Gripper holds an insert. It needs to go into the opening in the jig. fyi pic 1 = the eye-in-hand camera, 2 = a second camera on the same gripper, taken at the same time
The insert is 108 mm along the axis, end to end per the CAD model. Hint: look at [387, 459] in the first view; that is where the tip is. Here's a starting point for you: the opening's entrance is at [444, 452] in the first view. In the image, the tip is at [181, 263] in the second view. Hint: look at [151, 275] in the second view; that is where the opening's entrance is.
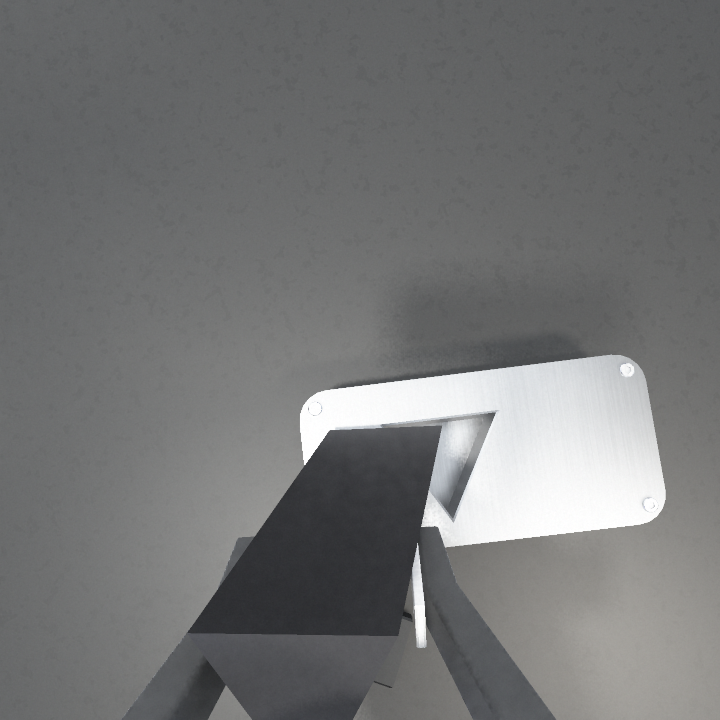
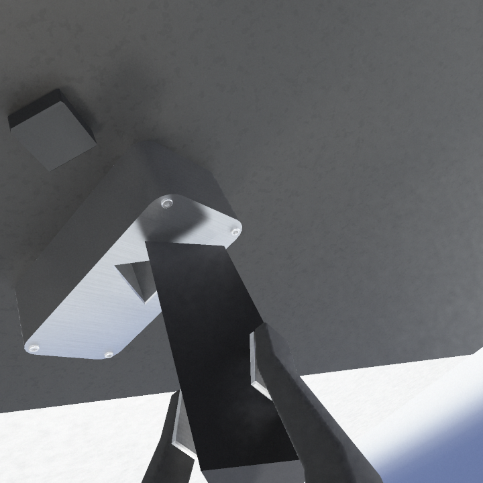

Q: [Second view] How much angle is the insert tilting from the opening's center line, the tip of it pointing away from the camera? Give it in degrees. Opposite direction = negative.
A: 21

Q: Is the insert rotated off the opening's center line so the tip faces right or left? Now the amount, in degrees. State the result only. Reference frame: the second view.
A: 3 degrees right

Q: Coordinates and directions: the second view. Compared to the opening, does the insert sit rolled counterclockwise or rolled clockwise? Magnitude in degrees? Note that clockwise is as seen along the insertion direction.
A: 3 degrees clockwise

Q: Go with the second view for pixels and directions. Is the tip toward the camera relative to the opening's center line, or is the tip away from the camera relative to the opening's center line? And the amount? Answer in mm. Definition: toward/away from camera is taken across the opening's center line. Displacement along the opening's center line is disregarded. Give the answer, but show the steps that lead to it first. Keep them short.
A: Tip at [181, 263], opening at [151, 275]
Gap along the axis ≈ 7.6 mm
Pushed straight in, it lands at [176, 250]
Its miss has a component of 14.1 px toward the camera
Scale that way ≈ 1.33 px/mm
Offset = 14.1 / 1.33 = 10.6 mm
Answer: 10.6 mm toward

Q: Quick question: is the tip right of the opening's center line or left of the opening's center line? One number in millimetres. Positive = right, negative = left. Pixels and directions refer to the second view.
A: 14.1

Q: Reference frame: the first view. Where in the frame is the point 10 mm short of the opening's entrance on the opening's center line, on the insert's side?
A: [446, 451]

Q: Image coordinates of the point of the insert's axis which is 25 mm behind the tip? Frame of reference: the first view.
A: [375, 491]

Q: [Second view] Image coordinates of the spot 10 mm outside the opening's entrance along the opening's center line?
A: [158, 292]

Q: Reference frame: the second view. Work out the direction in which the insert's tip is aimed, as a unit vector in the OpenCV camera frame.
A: [-0.28, -0.48, 0.83]

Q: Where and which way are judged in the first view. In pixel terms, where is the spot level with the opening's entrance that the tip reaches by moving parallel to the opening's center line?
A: [388, 459]
